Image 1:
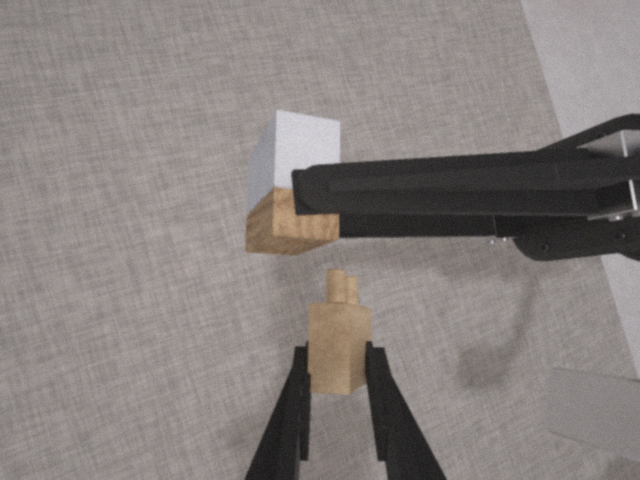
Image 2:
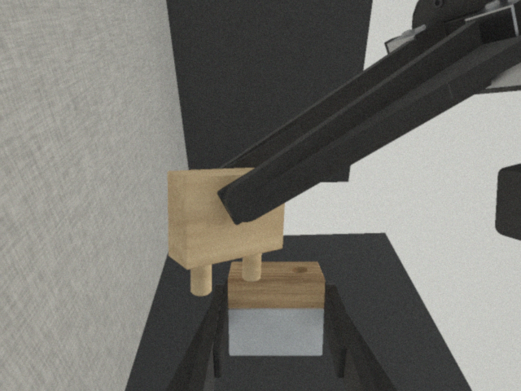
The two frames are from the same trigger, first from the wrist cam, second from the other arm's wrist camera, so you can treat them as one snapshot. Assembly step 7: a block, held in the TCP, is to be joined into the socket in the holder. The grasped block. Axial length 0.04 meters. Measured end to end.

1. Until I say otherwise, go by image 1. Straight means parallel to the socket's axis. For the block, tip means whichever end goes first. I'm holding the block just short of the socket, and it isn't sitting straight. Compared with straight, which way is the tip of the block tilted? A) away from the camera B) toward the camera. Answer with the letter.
A
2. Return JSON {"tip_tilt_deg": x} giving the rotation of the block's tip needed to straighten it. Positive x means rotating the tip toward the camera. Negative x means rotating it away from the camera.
{"tip_tilt_deg": 2}
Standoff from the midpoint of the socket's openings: 5.7 mm
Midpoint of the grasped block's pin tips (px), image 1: (343, 273)
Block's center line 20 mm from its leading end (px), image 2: (228, 230)
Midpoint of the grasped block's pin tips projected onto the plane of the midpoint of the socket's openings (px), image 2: (227, 299)
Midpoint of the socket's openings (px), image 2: (275, 269)
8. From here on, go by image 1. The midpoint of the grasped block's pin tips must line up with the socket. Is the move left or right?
Left
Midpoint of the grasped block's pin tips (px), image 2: (227, 285)
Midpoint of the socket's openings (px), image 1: (286, 247)
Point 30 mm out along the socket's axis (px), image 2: (276, 201)
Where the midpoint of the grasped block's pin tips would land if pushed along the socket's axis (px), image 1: (343, 258)
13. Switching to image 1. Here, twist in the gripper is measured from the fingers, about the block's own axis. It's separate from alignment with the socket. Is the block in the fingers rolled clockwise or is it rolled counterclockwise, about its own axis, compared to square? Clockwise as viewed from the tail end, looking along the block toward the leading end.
Counterclockwise
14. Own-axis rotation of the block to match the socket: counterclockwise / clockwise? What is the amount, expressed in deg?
37° clockwise
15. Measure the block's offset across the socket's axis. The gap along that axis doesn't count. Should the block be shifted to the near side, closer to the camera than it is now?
Yes
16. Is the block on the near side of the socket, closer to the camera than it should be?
No
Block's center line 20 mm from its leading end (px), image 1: (343, 327)
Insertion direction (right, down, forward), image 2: [0.00, 0.98, 0.21]
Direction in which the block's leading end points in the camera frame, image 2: [-0.04, 0.98, 0.20]
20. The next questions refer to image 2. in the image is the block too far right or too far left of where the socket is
too far left
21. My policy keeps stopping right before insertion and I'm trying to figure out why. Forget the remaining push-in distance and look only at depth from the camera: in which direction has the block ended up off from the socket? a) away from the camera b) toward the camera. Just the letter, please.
b
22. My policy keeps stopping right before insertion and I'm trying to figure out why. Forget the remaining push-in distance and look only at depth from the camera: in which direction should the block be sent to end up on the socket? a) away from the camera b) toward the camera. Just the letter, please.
a
